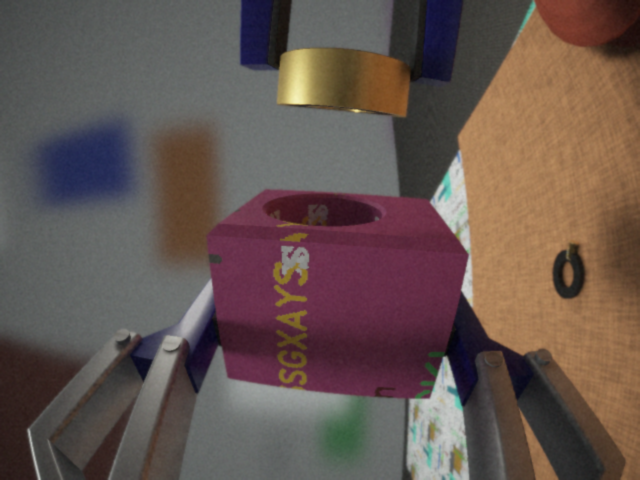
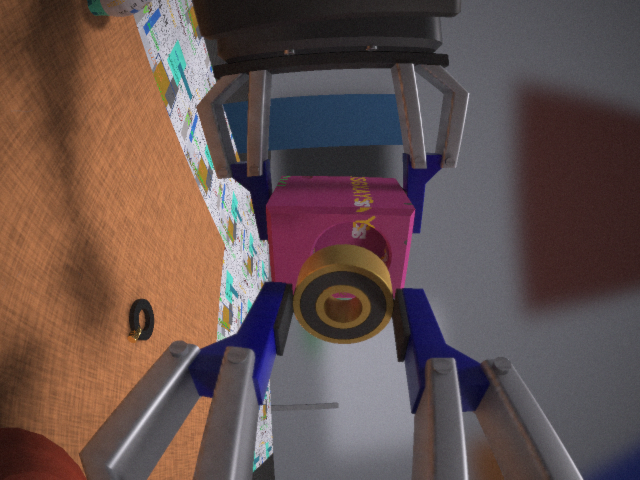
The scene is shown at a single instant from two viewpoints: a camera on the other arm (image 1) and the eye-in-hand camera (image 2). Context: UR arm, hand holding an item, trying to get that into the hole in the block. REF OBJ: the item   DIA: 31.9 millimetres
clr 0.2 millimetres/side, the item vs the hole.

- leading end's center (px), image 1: [341, 109]
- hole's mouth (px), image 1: [324, 207]
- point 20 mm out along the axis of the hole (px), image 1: [326, 134]
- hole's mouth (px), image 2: [351, 258]
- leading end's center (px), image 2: [344, 285]
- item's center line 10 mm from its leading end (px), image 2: [343, 303]
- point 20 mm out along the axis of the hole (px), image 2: [353, 285]
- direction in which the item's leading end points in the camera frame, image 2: [0.08, -0.47, 0.88]
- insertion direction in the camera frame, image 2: [0.03, -0.47, 0.88]
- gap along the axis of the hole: 27 mm
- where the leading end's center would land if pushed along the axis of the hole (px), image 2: [342, 249]
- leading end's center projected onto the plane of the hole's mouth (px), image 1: [337, 212]

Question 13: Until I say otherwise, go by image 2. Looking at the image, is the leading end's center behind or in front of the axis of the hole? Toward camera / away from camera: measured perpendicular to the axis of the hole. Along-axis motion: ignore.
in front

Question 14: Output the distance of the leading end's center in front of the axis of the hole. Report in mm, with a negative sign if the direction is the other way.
5

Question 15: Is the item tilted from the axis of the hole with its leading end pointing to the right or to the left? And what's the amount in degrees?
3.2 degrees right

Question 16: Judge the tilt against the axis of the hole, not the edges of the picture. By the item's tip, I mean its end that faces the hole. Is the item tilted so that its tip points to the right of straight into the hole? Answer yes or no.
yes

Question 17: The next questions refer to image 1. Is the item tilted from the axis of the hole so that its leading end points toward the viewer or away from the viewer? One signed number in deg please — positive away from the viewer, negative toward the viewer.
0.3

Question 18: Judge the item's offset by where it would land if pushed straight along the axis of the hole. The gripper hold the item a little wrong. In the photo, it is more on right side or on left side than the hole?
Right side
